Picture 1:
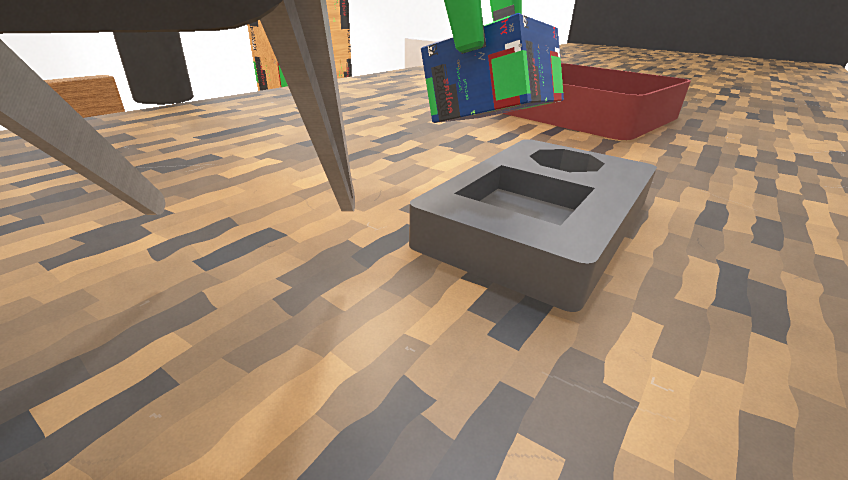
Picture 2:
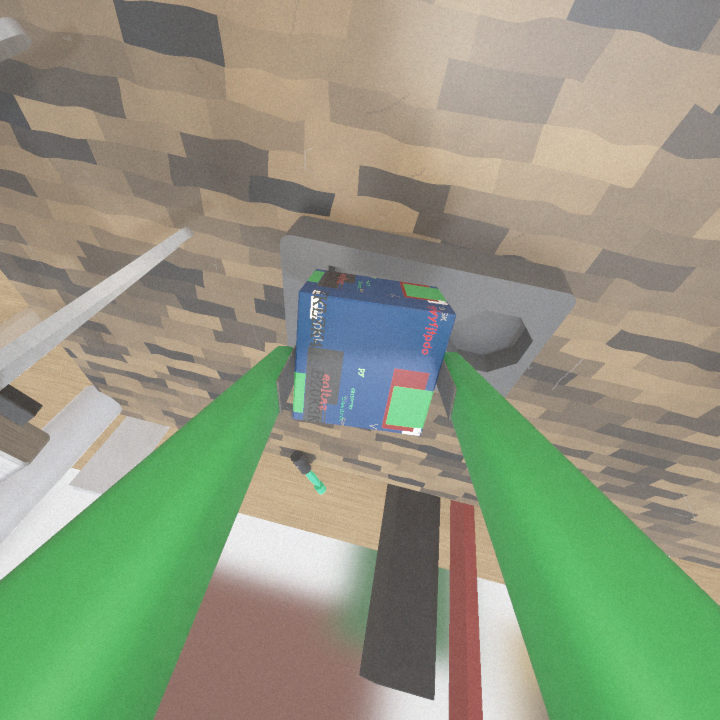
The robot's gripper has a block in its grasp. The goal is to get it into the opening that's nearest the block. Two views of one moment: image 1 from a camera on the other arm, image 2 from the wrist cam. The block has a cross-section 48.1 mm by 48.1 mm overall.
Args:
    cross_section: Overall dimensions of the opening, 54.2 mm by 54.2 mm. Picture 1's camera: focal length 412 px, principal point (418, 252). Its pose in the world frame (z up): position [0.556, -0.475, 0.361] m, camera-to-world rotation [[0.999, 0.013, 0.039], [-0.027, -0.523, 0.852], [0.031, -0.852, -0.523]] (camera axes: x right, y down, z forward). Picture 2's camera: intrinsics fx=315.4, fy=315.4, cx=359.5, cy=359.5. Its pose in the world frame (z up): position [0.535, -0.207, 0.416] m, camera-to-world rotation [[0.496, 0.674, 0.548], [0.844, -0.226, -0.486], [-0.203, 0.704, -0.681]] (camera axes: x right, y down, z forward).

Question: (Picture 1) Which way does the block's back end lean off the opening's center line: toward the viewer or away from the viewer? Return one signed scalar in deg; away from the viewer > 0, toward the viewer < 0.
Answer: 14

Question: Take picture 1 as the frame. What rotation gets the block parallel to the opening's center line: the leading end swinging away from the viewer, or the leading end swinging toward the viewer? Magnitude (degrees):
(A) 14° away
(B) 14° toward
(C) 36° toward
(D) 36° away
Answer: A

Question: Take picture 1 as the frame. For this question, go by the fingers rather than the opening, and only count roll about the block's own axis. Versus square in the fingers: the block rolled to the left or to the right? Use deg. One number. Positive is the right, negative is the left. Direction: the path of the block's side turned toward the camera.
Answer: -7

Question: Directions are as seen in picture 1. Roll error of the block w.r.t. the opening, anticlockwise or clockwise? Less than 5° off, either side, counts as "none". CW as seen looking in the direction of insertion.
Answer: none

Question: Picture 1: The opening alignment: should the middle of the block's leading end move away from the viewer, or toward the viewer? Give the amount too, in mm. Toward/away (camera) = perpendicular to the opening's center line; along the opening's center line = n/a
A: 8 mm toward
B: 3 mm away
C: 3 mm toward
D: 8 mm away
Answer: A

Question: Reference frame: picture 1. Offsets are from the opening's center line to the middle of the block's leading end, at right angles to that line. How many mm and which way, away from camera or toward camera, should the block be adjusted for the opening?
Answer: 8 mm toward the camera.

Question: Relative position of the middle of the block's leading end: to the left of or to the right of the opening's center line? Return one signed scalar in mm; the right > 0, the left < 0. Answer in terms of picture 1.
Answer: -19

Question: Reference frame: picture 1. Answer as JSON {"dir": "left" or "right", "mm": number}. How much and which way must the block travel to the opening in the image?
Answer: {"dir": "right", "mm": 19}

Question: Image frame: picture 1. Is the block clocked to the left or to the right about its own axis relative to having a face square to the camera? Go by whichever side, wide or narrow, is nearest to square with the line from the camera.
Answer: Left

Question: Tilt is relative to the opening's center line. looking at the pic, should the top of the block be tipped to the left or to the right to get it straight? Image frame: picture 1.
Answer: right

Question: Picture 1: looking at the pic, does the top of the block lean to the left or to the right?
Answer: left
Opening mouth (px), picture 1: (526, 190)
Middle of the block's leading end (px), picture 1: (499, 111)
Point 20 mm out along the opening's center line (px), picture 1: (533, 152)
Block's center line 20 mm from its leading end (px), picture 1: (494, 68)
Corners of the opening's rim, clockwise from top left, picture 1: (453, 193), (501, 165), (595, 188), (560, 225)
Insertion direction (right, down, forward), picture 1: [-0.03, 0.85, 0.52]
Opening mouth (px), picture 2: (373, 318)
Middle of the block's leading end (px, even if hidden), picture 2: (367, 333)
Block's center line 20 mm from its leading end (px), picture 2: (367, 354)
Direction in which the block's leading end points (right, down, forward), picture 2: [0.04, -0.46, 0.89]
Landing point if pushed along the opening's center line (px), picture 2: (381, 287)
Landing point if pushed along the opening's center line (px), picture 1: (490, 180)
